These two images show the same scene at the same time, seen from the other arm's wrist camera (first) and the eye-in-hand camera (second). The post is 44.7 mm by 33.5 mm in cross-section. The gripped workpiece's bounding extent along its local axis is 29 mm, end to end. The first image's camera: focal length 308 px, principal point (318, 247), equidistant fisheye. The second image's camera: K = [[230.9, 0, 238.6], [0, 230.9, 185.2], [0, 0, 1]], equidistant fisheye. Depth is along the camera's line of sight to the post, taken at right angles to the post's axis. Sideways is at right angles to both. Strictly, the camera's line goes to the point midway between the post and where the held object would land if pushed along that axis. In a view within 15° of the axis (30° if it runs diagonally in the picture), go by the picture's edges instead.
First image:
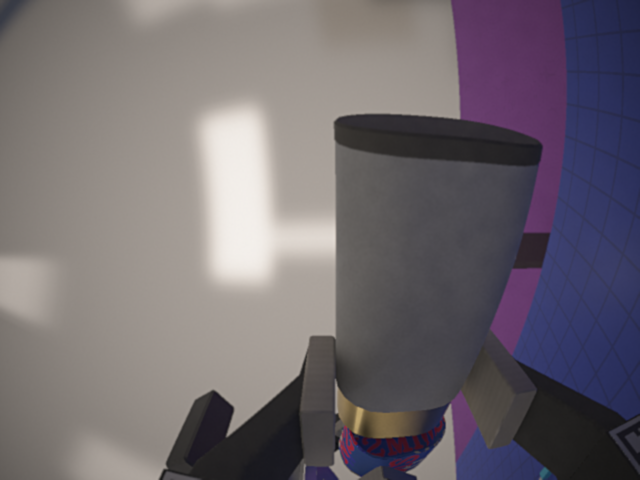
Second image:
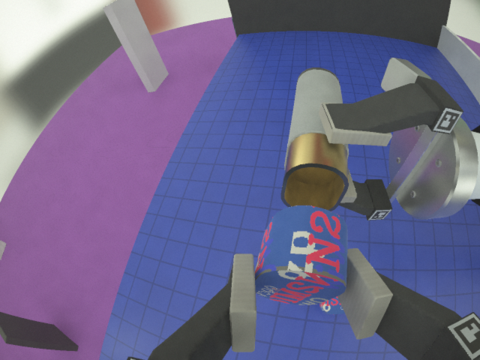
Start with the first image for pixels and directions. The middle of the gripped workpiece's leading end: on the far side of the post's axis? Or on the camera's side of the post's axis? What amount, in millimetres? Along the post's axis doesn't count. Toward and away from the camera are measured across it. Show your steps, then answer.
The first image: leading end at (398, 421), post at (392, 401)
The second image: leading end at (303, 235), post at (313, 192)
Let g be the gap along the axis, d the offset away from the first image's camera, and s the offset to the right in the first image
s ≈ 5.5 mm
In the first image it looks 8.8 mm out along the axis: 0.54 g - 0.84 d + 0.03 s = 8.8
In the second image it looks 21.5 mm out along the axis: 0.81 g + 0.13 d + 0.57 s = 21.5
Solving: g = 22.0 mm, d = 3.9 mm
Answer: far side, 3.9 mm
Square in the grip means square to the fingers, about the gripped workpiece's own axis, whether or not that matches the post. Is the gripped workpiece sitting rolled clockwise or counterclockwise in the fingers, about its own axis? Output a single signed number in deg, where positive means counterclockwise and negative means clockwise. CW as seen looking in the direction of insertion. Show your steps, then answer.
Across its leading end, its midline runs from (348, 429) to (442, 410)
Square in the fingers, that would run from (347, 420) to (445, 418)
So it's rolled about 12° clockwise
Answer: -12
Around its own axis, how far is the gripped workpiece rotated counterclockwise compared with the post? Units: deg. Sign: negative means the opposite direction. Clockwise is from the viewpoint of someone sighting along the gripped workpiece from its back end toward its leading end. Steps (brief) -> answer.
Across its leading end, its midline runs from (348, 429) to (442, 410)
Matched to the post, that would run from (347, 421) to (445, 418)
So it's rolled about 11° clockwise
Answer: -11
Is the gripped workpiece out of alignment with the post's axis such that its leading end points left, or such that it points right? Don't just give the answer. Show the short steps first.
Leading end at (398, 421)
20 mm back along its center line: (388, 438)
If it were straight, that would be at (391, 438)
The difference has a component of 3.6 px left
At about 1.9 px/mm, that's 3.6 / 1.9 = 1.9 mm
Its back end leans asin(1.9 / 20) = 5° that way, so its leading end points right
Answer: right
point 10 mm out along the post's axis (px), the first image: (388, 412)
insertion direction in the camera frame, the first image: [-0.03, -0.87, -0.50]
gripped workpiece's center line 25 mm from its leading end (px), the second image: (296, 282)
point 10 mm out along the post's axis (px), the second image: (311, 208)
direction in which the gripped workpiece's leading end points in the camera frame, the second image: [0.26, -0.72, 0.64]
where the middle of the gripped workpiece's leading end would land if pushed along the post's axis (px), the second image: (307, 198)
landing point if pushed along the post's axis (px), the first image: (407, 396)
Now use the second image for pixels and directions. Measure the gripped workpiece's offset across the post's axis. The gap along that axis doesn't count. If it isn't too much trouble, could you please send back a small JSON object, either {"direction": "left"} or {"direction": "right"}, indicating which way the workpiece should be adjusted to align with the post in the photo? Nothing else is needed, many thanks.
{"direction": "right"}
